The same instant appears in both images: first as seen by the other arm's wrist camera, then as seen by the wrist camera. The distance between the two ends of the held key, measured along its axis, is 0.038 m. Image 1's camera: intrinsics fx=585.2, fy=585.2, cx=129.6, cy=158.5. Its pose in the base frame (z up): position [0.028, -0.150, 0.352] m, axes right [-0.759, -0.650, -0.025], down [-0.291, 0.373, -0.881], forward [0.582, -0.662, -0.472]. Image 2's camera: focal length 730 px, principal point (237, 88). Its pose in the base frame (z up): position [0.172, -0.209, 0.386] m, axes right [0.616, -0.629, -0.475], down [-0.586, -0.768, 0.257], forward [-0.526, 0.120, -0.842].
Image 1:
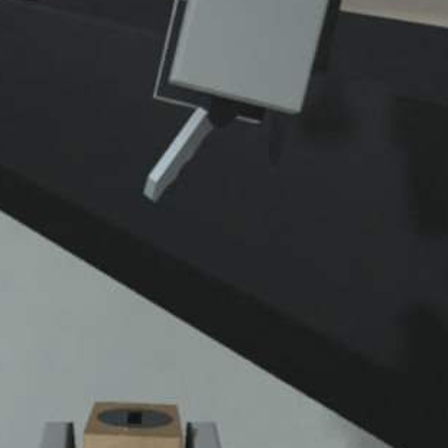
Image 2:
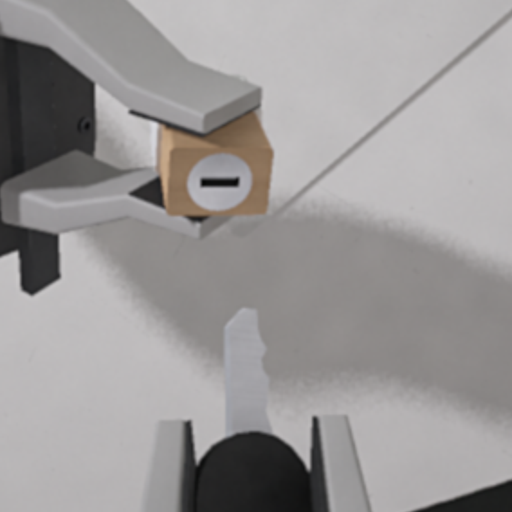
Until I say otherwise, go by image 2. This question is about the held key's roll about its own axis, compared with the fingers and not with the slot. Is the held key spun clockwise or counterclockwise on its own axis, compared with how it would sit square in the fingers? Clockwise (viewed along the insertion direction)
clockwise

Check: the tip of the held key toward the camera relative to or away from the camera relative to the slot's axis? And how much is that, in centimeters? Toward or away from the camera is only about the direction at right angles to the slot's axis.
away, 0.13 cm

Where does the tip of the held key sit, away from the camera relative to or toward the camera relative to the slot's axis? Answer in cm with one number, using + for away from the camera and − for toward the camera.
0.13

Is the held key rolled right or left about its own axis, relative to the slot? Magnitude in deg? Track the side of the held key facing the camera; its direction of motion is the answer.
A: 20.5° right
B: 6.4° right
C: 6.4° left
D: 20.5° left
A

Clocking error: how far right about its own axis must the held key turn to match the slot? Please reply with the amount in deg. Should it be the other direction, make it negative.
-20.5

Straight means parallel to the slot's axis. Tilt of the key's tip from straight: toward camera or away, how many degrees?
Toward, 32.1°

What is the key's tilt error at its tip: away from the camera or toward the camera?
The tip is off by 32.1° toward the camera.

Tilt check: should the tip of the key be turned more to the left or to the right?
left

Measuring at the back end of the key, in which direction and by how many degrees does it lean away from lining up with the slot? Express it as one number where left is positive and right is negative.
+13.3°
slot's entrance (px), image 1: (134, 417)
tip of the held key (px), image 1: (149, 197)
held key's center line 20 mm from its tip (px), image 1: (210, 113)
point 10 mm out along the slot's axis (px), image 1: (136, 360)
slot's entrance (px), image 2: (219, 182)
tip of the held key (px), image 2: (247, 310)
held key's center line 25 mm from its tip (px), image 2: (253, 481)
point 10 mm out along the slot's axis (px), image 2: (226, 206)
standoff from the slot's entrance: 4.00 cm
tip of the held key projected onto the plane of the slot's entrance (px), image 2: (215, 189)
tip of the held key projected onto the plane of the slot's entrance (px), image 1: (143, 419)
